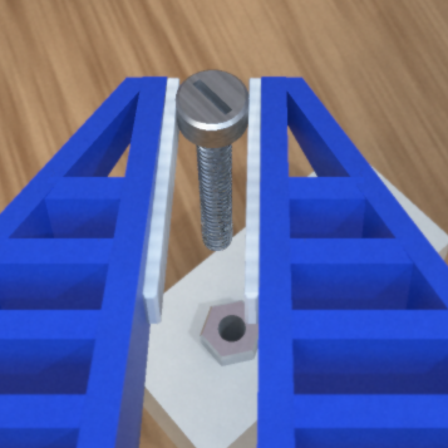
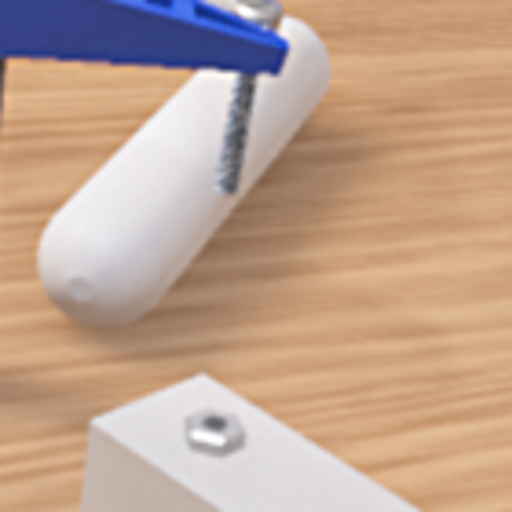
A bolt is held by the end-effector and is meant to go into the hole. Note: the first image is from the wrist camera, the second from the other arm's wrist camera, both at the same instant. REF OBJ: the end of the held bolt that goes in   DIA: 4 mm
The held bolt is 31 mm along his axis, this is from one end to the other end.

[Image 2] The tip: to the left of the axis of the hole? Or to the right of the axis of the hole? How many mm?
3.7 mm left
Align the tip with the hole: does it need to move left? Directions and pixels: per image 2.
no
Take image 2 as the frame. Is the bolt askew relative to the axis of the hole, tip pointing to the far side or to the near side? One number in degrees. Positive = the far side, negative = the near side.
1
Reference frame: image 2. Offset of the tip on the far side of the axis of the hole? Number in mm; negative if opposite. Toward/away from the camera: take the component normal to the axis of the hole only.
0.5
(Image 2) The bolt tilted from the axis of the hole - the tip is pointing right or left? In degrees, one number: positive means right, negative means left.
-2
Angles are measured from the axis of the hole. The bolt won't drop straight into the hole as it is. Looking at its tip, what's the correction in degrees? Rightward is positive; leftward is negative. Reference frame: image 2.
+2°
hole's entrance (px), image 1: (231, 328)
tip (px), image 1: (217, 238)
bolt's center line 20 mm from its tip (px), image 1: (214, 155)
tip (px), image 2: (225, 190)
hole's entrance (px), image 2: (215, 423)
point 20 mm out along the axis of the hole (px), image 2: (230, 320)
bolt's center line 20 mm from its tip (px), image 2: (246, 74)
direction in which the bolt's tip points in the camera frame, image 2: [-0.17, 0.84, 0.51]
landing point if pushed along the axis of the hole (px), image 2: (194, 418)
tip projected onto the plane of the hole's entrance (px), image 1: (225, 349)
